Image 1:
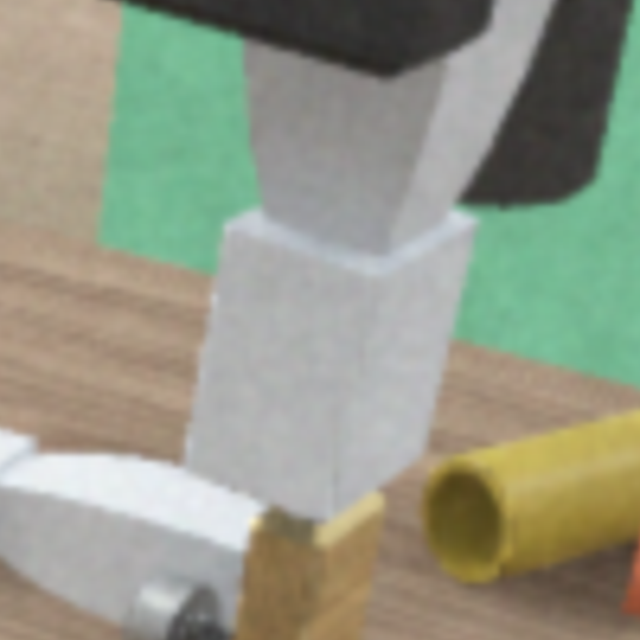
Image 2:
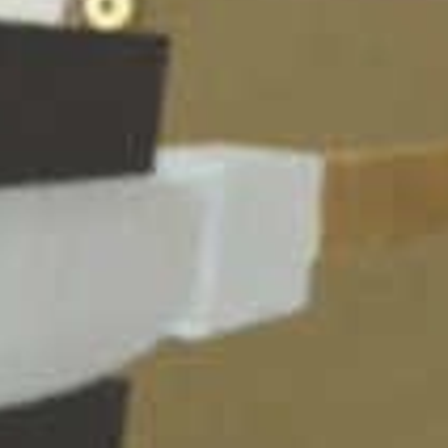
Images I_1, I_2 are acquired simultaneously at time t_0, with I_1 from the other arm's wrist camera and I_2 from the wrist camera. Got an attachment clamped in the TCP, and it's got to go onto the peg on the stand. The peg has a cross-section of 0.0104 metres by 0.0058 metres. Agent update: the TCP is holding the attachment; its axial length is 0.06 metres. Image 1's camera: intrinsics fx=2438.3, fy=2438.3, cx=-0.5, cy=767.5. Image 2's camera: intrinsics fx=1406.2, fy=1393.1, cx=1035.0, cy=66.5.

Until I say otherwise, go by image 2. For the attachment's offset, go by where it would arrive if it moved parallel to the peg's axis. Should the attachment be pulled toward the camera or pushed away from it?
pulled
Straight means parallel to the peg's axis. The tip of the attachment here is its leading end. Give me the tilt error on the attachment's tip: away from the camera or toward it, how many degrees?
Away from the camera, 2°
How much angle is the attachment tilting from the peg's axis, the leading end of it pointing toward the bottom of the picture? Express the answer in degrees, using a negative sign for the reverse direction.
0
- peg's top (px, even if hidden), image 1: (322, 491)
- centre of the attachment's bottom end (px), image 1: (304, 464)
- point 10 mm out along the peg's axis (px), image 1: (345, 350)
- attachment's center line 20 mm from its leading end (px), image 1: (365, 169)
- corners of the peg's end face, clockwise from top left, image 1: (270, 503), (325, 465), (371, 480), (318, 519)
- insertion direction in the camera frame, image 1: [-0.08, 0.85, 0.52]
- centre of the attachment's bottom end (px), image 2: (260, 226)
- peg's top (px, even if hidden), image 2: (283, 211)
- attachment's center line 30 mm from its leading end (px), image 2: (47, 262)
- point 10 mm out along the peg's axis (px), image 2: (222, 221)
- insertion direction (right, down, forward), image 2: [0.03, 0.01, 1.00]
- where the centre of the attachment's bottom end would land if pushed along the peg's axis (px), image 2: (272, 224)
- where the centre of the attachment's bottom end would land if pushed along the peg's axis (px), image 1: (299, 494)
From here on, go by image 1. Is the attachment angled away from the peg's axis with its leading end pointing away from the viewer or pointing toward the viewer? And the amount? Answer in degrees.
0°
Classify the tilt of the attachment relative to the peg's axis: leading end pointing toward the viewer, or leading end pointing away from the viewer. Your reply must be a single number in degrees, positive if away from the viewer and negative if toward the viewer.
0
